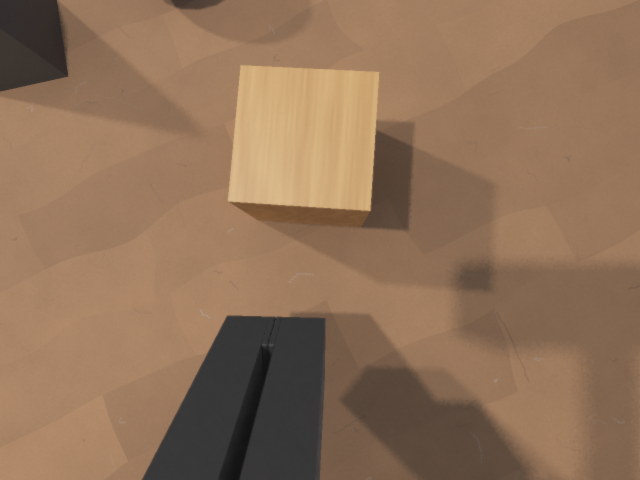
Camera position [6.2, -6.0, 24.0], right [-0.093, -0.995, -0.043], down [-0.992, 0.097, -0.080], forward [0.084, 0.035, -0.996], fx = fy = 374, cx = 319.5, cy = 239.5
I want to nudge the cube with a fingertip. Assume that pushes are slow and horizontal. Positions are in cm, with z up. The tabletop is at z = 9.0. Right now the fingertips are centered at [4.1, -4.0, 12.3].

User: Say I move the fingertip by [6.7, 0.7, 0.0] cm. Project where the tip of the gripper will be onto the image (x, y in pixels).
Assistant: [239, 136]

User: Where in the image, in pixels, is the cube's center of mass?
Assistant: [309, 157]

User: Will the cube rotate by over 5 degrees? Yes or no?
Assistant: Yes

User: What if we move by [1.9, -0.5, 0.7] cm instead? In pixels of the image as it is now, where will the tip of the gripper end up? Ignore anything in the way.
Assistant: [284, 282]

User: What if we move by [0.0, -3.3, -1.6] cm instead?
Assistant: [377, 327]

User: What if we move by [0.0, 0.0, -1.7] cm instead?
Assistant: [284, 334]

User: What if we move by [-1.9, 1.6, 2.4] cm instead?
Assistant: [202, 449]
